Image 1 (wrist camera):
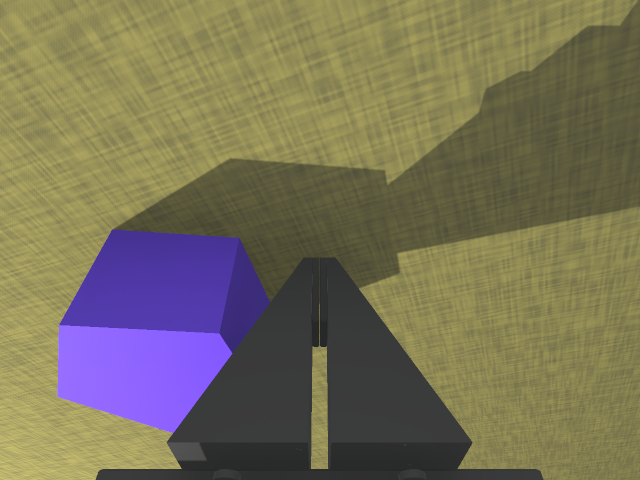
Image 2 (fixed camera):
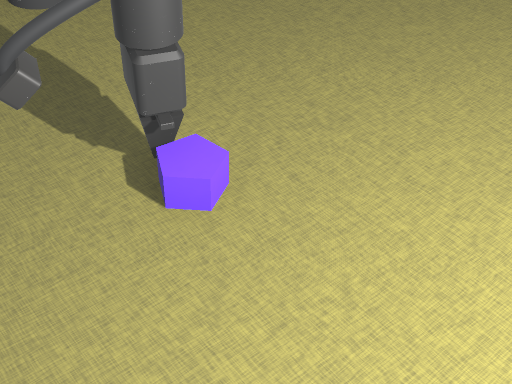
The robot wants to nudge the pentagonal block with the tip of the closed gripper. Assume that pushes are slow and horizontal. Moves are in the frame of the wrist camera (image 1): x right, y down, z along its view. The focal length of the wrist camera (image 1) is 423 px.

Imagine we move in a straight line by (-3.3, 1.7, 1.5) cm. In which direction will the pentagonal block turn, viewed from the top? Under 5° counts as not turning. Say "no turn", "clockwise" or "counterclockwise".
clockwise
